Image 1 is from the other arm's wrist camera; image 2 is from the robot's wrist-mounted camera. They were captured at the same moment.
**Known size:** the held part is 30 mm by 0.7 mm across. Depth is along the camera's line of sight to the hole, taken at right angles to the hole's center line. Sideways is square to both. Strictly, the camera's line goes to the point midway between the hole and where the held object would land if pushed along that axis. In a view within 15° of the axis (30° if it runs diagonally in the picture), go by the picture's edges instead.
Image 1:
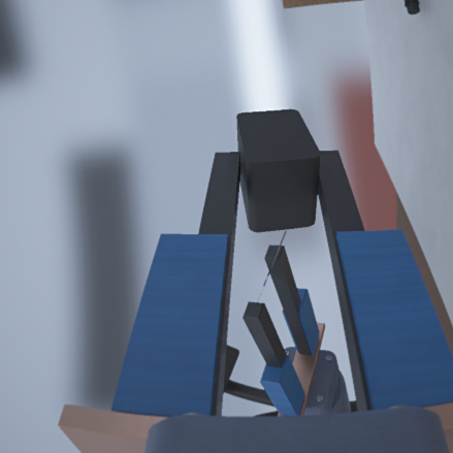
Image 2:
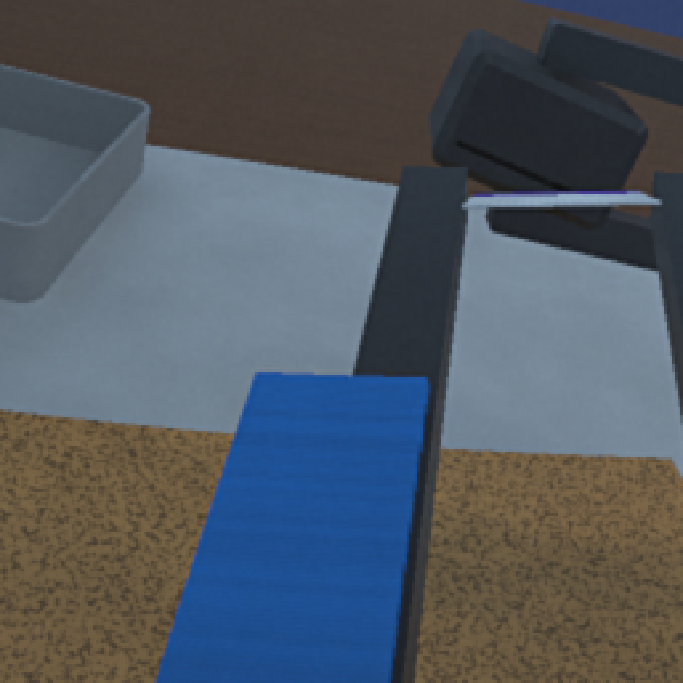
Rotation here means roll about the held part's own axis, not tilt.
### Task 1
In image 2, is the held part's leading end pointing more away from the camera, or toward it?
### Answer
Away
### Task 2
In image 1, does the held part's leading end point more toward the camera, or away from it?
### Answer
Toward
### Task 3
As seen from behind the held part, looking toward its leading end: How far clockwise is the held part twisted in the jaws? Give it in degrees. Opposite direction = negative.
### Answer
-2
